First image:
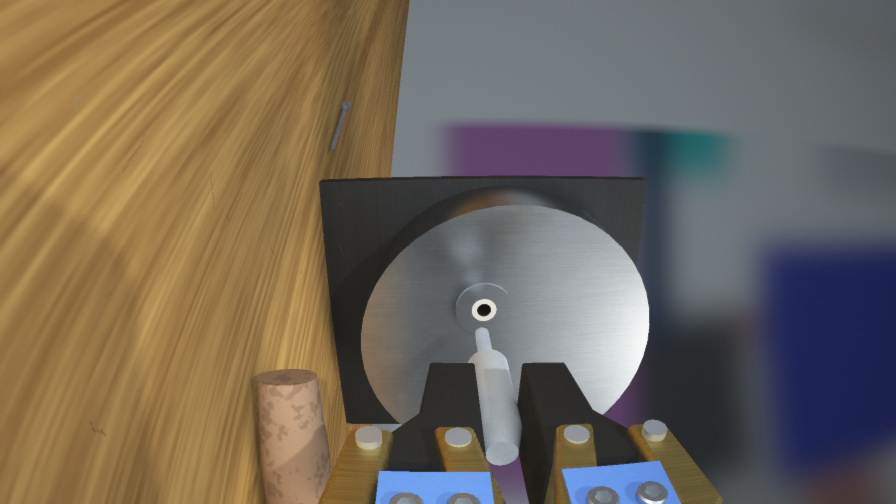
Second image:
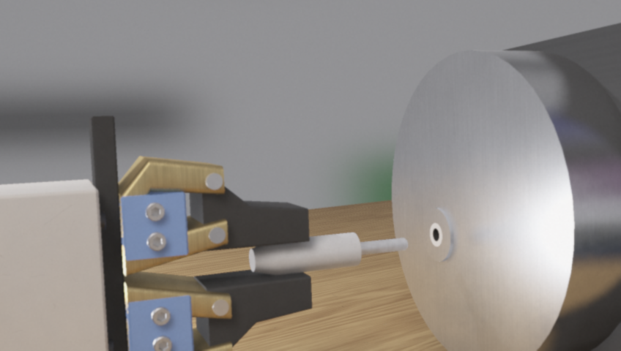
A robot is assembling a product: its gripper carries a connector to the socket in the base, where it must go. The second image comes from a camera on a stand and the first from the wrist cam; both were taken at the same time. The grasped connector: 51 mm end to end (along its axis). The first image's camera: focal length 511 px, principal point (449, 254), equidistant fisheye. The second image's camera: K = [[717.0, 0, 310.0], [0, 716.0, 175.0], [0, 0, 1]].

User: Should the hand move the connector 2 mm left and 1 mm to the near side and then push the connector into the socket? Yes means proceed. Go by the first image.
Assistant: No. That move goes the wrong way. Shift the connector 2 mm right and 1 mm to the near side. Then slide it straight in.
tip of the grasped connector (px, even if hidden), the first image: (481, 332)
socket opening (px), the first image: (484, 310)
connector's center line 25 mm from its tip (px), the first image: (490, 381)
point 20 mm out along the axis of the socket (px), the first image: (491, 343)
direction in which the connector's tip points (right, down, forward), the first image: [-0.03, -0.36, 0.93]
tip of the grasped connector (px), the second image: (405, 243)
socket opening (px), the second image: (436, 234)
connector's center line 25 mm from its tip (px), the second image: (333, 251)
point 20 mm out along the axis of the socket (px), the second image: (381, 239)
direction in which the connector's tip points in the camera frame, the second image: [0.94, -0.06, 0.34]
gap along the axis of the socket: 12 mm
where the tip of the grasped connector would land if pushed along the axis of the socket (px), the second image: (437, 240)
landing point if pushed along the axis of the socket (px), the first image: (477, 313)
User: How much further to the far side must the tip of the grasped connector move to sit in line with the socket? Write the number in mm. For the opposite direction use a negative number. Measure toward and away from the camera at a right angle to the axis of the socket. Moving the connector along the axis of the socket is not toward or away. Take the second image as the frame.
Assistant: 1
